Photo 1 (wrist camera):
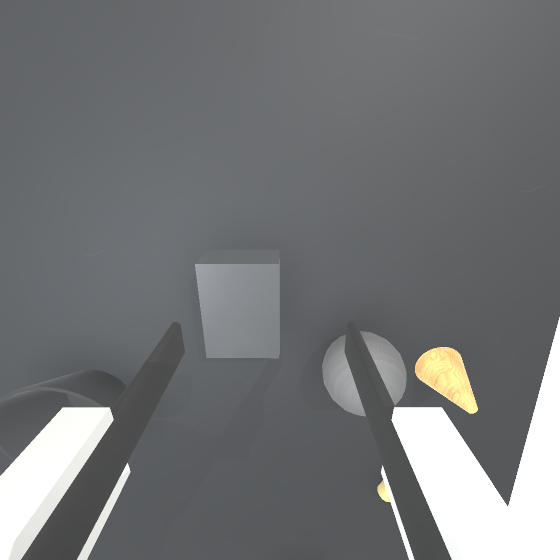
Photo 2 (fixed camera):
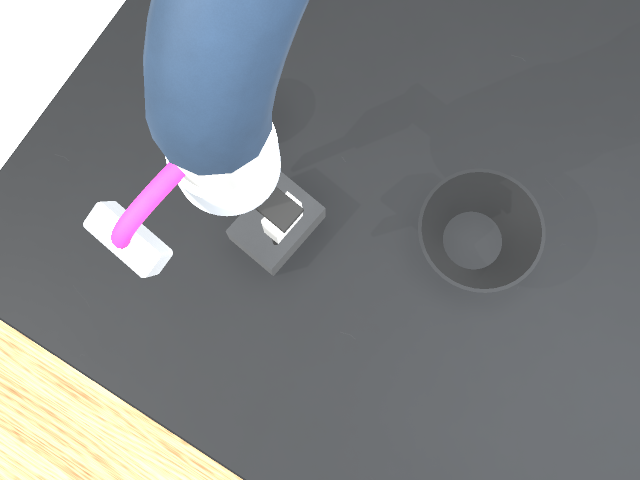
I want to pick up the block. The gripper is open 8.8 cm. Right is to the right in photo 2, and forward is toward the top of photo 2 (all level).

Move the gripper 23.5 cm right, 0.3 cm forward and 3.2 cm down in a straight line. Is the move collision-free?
Yes.
